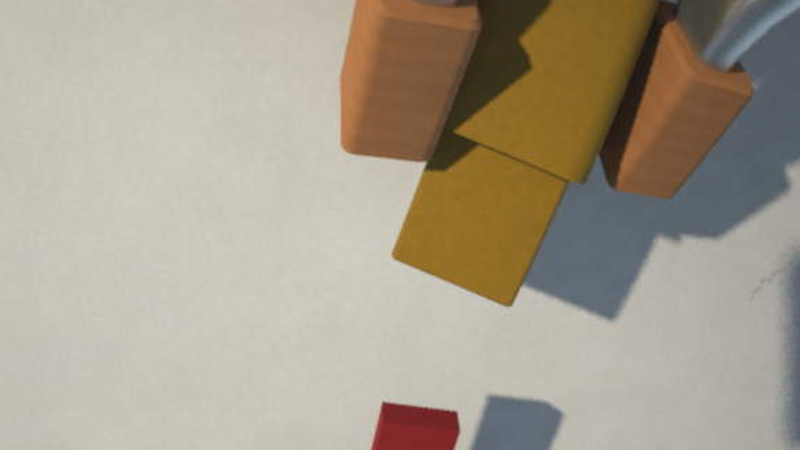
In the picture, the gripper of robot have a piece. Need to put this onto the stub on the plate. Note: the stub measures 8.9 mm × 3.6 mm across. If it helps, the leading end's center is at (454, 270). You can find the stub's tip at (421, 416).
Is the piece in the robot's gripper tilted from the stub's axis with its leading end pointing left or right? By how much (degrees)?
left, 9°
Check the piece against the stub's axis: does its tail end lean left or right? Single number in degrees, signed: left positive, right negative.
-9
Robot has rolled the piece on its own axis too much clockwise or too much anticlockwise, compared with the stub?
clockwise
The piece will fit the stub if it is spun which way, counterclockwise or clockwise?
counterclockwise
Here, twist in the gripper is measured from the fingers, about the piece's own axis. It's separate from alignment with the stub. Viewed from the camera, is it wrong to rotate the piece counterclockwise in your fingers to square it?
No
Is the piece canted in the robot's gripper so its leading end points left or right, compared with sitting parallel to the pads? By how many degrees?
left, 10°
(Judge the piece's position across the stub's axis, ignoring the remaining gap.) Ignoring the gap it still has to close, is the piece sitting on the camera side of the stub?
No
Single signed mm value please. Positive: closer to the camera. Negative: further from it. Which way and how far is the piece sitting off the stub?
-2.0
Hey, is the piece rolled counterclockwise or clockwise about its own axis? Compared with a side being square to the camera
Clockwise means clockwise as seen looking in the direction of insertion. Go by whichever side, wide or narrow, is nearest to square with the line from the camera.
counterclockwise
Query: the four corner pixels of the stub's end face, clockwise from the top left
(382, 401), (457, 411), (460, 431), (382, 421)
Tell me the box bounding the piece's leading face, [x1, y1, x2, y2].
[389, 234, 512, 310]
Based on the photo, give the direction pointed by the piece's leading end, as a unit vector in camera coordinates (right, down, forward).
[-0.28, 0.84, 0.46]
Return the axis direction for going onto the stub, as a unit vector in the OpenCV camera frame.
[-0.11, 0.88, 0.47]
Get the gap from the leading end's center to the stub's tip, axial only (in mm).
17.6 mm
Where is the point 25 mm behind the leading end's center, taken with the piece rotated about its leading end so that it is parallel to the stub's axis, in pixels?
(504, 27)
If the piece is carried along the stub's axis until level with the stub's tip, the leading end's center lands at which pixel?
(420, 405)
